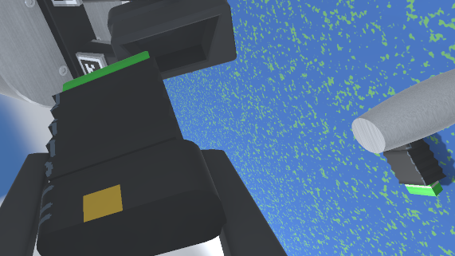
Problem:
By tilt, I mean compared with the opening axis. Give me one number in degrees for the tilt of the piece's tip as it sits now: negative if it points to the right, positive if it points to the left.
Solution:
+5°

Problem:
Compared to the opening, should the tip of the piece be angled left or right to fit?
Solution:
Right.

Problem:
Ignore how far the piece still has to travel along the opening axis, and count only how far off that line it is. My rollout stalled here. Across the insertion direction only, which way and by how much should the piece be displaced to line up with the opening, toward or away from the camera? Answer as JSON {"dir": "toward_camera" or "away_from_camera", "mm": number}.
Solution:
{"dir": "toward_camera", "mm": 3.3}

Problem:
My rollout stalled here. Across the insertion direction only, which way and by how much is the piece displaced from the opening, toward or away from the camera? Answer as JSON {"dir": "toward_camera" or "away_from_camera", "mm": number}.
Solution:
{"dir": "away_from_camera", "mm": 3.3}

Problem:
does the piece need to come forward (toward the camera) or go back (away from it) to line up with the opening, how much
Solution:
forward, 3.3 mm

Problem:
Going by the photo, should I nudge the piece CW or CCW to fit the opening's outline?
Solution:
Nudge it 3° CW.

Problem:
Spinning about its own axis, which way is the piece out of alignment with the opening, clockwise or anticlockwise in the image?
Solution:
It's out anticlockwise.

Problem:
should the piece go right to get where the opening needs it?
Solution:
yes
